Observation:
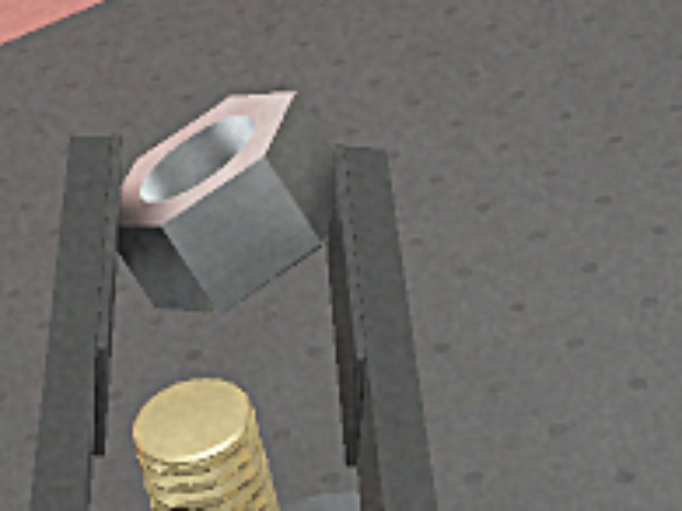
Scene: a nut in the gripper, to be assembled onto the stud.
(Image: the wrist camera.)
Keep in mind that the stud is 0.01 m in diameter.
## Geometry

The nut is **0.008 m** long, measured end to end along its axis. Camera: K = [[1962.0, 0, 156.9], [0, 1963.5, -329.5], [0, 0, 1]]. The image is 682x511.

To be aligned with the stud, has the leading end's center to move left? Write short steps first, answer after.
Leading end at (254, 244), stud at (191, 416)
Gap along the axis ≈ 11.3 mm
Pushed straight on, it lands at (284, 363)
Its miss has a component of 103.2 px right
Scale that way ≈ 12.56 px/mm
Offset = 103.2 / 12.56 = 8.2 mm
=> yes

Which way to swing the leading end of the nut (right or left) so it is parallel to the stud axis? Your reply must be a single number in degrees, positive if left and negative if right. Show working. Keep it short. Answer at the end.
Leading end at (254, 244)
10 mm back along its center line: (187, 142)
If it were straight, that would be at (227, 134)
The difference has a component of 40.7 px left
At about 12.81 px/mm, that's 40.7 / 12.81 = 3.2 mm
Its rear end leans asin(3.2 / 10) = 19° that way, so its leading end points right
=> +19

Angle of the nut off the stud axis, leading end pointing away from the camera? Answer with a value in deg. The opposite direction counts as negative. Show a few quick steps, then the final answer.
If it were straight, the nut would be seen about 57° from end-on
It's seen about 68° from end-on
Its rear end leans 68 - 57 = 11° farther from the camera, so its leading end points closer to the camera
=> -11

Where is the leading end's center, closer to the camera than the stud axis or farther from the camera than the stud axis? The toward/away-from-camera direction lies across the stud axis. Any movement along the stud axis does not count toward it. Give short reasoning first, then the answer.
Leading end at (254, 244), stud at (191, 416)
Gap along the axis ≈ 11.3 mm
Pushed straight on, it lands at (284, 363)
Its miss has a component of 26.3 px farther from the camera
Scale that way ≈ 7.88 px/mm
Offset = 26.3 / 7.88 = 3.3 mm
=> farther
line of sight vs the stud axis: 53°
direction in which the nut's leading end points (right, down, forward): [0.54, 0.84, 0.12]
